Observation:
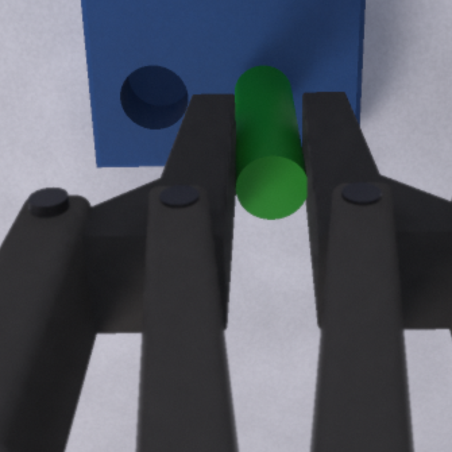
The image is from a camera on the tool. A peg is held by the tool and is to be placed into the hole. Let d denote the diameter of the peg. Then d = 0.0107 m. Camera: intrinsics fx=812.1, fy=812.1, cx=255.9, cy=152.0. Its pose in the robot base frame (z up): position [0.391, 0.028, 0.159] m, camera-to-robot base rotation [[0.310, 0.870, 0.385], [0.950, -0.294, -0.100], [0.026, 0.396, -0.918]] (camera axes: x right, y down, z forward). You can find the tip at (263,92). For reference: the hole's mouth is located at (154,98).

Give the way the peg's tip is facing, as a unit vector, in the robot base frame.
[-0.05, 0.01, -1.00]
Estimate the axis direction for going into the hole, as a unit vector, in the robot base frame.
[0.00, 0.00, -1.00]
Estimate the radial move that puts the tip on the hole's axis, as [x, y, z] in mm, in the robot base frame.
[-4.9, -19.9, 0.0]
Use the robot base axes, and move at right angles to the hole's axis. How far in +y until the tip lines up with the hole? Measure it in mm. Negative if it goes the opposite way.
-19.9
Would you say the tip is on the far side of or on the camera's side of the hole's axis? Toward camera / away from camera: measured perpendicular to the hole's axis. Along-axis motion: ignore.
Camera's side
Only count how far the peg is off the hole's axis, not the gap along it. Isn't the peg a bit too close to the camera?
Yes
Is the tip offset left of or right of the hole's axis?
Right
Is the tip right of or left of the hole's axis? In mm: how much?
20.1 mm right
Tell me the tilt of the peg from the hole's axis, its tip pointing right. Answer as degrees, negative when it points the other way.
-0.5
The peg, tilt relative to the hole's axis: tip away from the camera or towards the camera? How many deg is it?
3.2° towards
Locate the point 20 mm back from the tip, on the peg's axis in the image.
(267,138)
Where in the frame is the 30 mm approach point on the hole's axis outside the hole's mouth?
(136,163)
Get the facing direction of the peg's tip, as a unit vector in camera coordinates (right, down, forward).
[-0.03, -0.45, 0.89]
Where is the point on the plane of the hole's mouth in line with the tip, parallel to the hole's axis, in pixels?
(262,89)
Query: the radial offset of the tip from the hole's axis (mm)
20.5
